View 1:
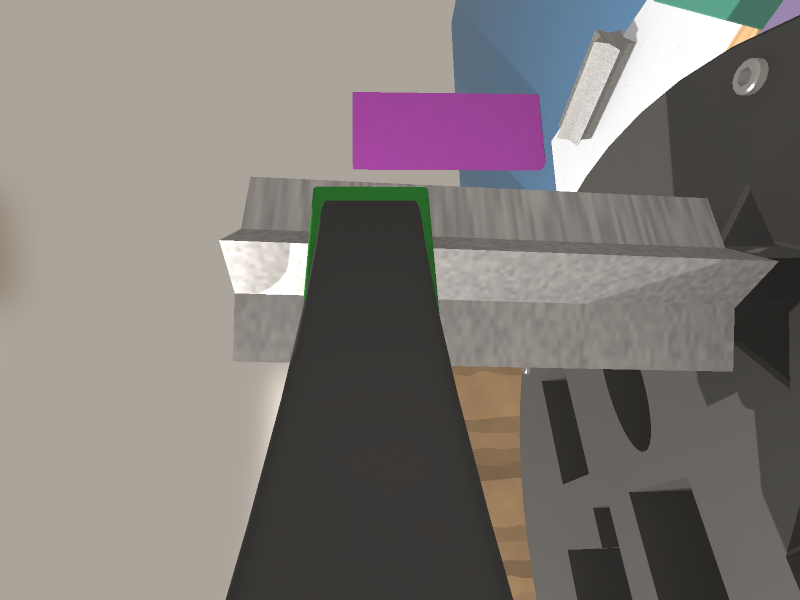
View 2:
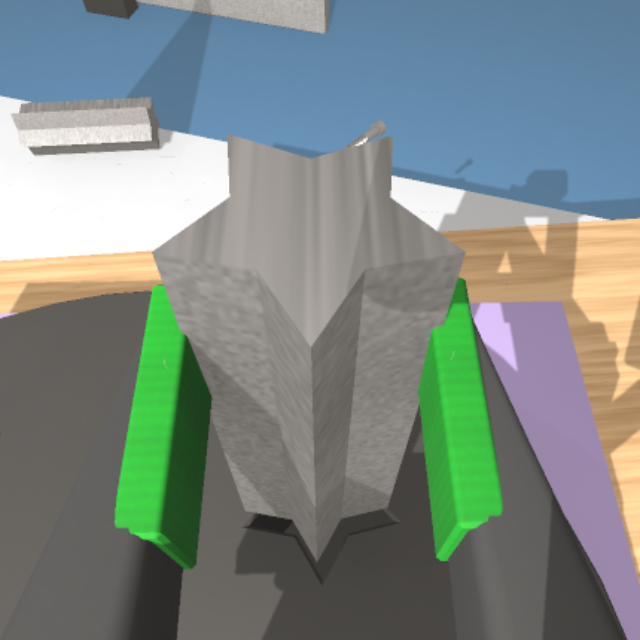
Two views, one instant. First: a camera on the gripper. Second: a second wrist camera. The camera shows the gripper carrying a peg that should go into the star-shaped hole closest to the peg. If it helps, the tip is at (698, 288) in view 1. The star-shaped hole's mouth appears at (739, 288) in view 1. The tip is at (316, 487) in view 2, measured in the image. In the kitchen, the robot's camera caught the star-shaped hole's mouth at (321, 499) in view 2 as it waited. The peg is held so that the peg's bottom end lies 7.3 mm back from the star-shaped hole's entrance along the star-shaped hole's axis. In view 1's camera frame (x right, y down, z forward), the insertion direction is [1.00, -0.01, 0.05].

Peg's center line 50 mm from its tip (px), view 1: (439, 279)
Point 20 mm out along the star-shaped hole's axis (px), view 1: (637, 289)
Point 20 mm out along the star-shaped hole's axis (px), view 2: (318, 470)
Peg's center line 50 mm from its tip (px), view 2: (314, 377)
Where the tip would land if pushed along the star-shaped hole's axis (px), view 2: (317, 496)
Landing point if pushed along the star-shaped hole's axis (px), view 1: (734, 287)
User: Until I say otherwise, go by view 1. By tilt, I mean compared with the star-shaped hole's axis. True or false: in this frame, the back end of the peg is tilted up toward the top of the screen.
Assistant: True
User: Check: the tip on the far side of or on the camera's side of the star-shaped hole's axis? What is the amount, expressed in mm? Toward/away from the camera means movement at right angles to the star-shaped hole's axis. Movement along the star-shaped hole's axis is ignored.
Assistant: Far side, 1.1 mm
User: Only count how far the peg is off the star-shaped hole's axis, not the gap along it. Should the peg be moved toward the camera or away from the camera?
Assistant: toward the camera
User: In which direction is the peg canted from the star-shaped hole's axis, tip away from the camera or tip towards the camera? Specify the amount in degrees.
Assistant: Away, 1 deg
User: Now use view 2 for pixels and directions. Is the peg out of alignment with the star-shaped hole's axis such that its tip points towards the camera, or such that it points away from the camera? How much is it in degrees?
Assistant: Towards, 1 deg
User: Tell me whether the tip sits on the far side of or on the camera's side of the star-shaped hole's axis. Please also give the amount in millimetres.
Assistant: Far side, 0.8 mm
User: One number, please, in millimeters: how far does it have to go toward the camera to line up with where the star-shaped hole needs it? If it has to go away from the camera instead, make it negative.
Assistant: +0.8 mm
